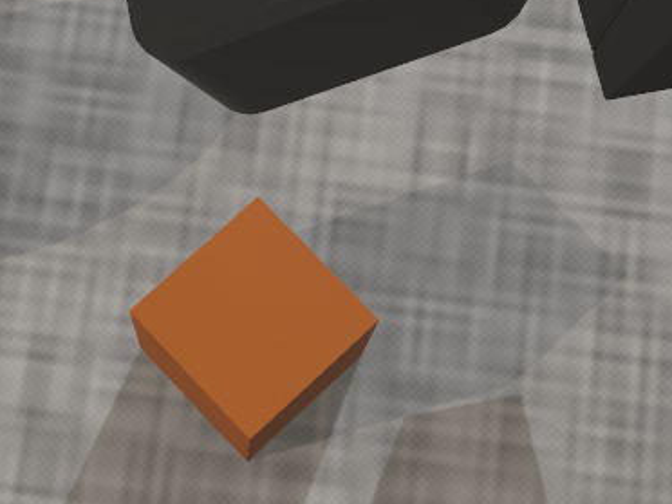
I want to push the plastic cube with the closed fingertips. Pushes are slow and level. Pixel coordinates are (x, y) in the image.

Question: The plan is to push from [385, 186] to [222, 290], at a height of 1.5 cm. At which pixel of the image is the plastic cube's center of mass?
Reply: [252, 334]

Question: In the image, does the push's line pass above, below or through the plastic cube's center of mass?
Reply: Above it

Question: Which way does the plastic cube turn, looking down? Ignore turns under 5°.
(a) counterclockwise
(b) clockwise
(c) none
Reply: a
